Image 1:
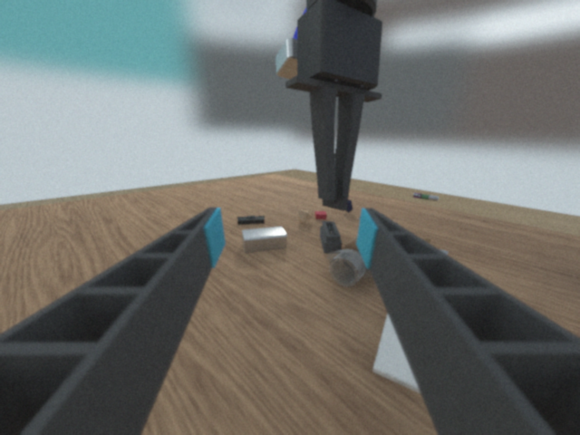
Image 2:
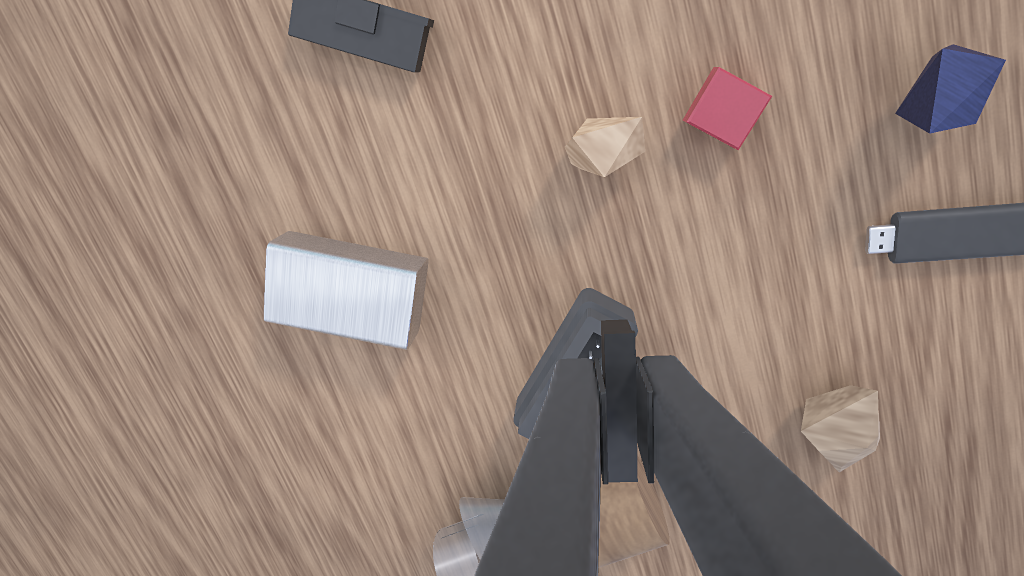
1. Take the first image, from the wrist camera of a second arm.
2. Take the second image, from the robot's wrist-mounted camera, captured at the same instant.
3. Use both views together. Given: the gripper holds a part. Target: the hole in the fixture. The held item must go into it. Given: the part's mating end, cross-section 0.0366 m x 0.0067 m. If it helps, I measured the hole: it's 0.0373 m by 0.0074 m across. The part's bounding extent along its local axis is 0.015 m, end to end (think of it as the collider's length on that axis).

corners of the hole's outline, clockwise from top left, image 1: [325, 222], [331, 222], [336, 235], [329, 234]
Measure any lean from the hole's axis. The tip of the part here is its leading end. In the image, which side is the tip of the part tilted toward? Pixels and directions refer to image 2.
Left
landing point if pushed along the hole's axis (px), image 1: [332, 223]
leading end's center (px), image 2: [615, 386]
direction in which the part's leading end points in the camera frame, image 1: [0.00, 0.97, 0.23]
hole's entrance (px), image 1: [330, 228]
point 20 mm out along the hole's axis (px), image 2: [572, 423]
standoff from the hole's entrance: 19.4 mm
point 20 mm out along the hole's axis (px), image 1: [332, 211]
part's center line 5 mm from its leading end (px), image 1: [334, 203]
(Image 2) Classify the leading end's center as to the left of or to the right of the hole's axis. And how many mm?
right, 11.7 mm
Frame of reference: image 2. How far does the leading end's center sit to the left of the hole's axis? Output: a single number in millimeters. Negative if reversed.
-11.7
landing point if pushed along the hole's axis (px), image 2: [611, 355]
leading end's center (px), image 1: [334, 208]
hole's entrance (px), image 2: [573, 387]
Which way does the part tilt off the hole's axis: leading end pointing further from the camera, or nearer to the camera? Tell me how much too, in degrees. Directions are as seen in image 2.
further, 6°
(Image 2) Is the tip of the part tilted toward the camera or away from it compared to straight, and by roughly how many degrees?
Away from the camera, 6°
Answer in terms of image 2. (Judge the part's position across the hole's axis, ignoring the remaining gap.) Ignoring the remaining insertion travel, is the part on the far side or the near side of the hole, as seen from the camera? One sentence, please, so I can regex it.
It is on the near side.
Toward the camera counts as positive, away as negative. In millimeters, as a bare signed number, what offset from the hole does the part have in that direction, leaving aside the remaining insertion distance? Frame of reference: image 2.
10.2
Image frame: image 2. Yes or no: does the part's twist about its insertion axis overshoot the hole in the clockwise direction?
No
